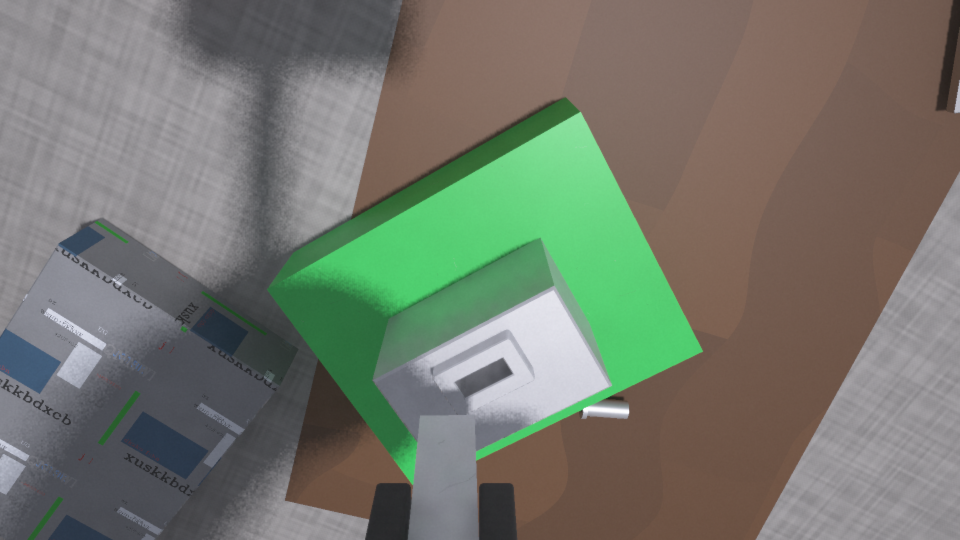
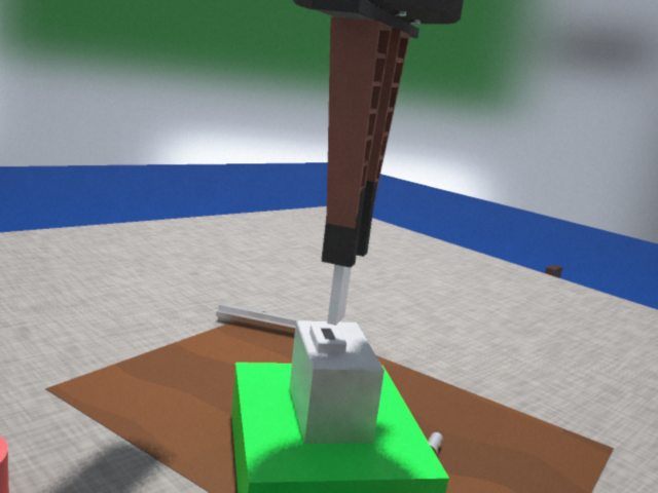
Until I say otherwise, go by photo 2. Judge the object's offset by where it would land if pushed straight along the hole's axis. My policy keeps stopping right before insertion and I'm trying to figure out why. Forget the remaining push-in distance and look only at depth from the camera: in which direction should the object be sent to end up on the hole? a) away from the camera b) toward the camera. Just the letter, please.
a
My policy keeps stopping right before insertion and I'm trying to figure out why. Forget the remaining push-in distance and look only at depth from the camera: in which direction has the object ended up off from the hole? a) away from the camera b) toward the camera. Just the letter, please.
b
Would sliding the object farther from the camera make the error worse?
No
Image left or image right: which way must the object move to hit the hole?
Image left
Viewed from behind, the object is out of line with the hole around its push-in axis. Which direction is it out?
Clockwise
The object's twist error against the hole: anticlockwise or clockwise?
The twist error is clockwise.
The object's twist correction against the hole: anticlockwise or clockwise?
The twist correction is anticlockwise.
